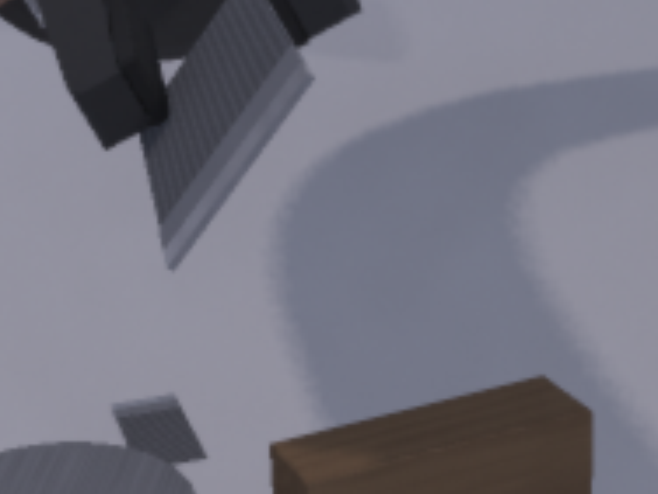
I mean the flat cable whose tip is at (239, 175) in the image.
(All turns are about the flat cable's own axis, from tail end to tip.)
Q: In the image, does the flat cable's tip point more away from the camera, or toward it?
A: Toward
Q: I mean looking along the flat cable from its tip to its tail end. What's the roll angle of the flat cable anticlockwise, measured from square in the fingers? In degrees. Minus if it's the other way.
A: 27
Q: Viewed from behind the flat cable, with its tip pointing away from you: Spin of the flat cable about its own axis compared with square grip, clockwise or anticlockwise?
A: Clockwise
